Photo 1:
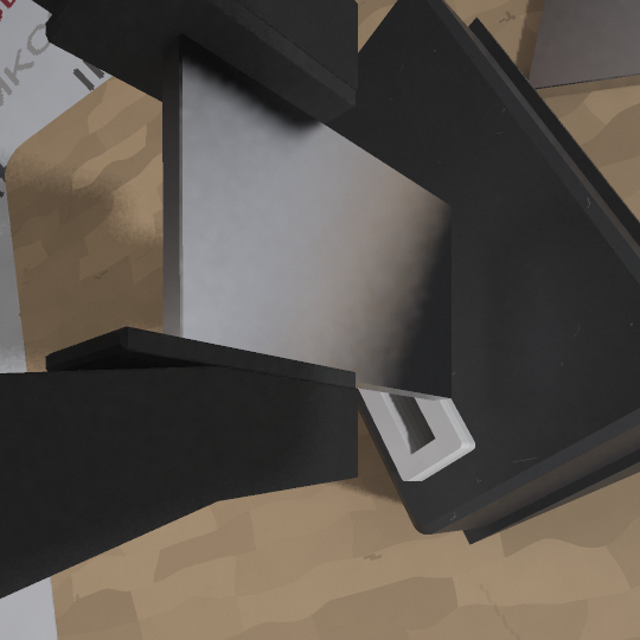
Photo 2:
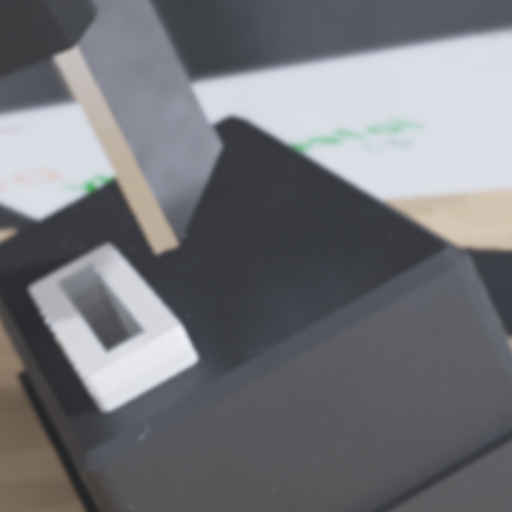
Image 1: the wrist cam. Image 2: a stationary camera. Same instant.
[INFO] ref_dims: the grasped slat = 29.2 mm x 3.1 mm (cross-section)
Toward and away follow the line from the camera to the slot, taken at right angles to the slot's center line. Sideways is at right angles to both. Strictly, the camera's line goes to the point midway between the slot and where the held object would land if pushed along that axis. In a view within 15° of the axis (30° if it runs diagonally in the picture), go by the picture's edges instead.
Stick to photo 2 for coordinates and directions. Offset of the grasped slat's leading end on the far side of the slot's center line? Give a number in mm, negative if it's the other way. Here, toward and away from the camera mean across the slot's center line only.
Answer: 1

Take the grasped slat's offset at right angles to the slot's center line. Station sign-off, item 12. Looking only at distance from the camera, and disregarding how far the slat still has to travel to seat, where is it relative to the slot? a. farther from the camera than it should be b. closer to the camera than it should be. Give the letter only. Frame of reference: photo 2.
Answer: a

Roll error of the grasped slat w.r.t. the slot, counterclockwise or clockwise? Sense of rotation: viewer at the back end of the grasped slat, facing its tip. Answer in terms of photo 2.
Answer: clockwise

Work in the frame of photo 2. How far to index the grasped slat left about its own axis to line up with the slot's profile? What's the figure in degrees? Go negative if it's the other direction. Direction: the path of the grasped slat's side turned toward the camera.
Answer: -29

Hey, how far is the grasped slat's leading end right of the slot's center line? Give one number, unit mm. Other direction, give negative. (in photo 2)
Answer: 17

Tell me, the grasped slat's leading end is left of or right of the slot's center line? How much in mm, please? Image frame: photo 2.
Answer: 17 mm right

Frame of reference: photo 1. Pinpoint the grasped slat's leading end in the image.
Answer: (442, 304)

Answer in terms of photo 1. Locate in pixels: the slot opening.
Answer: (385, 372)

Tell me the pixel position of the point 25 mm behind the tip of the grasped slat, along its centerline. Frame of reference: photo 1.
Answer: (341, 264)

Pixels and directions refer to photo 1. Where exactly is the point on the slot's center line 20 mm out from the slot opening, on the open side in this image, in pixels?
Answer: (311, 356)

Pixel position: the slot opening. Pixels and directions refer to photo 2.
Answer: (98, 304)

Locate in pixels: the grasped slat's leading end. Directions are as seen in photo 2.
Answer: (191, 197)

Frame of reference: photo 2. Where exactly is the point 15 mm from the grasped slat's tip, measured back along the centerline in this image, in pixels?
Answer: (139, 94)

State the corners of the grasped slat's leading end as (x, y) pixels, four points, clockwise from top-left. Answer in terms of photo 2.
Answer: (202, 154), (222, 146), (179, 246), (156, 254)

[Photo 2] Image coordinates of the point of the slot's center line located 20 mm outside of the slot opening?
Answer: (26, 168)

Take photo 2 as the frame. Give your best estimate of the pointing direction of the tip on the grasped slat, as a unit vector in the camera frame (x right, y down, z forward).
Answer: [0.45, 0.87, 0.19]

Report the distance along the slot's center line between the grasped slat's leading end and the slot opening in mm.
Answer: 7 mm

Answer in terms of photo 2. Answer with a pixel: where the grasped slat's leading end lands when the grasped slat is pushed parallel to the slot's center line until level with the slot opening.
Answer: (214, 241)

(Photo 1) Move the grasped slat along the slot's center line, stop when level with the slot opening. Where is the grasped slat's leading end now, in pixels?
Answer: (463, 313)

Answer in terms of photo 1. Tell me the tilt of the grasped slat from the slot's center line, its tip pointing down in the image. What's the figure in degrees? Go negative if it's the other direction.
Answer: 0
